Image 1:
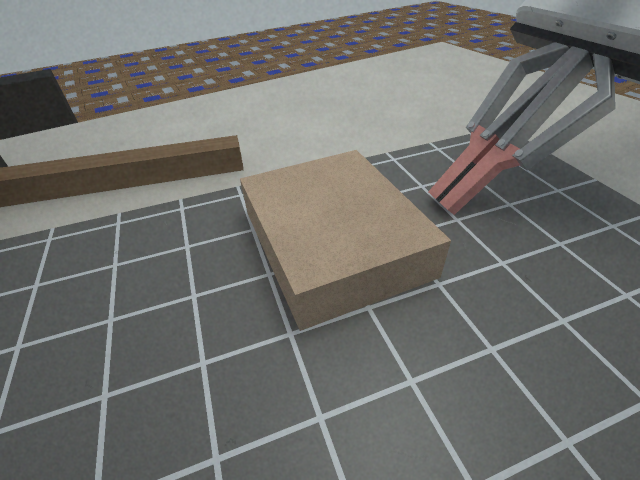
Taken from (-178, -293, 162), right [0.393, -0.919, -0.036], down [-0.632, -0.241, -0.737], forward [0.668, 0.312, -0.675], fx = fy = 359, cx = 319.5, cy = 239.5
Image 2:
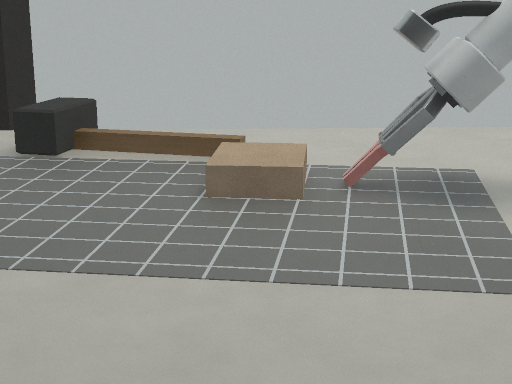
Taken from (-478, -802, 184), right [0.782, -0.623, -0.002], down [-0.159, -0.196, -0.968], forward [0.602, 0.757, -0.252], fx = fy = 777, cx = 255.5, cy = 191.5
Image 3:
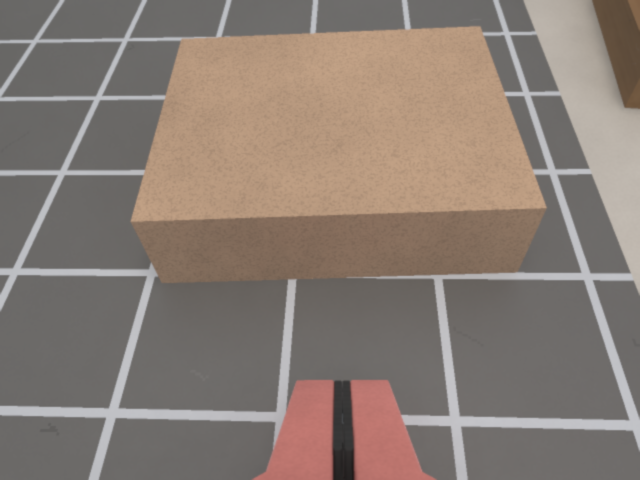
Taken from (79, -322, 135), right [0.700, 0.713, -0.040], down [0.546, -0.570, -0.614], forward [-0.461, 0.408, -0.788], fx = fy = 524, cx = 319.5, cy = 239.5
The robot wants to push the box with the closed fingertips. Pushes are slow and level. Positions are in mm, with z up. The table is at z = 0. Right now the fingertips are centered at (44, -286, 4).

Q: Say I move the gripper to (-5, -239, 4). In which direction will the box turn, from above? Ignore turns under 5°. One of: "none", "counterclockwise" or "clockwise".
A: none

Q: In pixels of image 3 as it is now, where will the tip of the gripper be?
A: (335, 200)

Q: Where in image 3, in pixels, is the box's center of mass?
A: (333, 144)
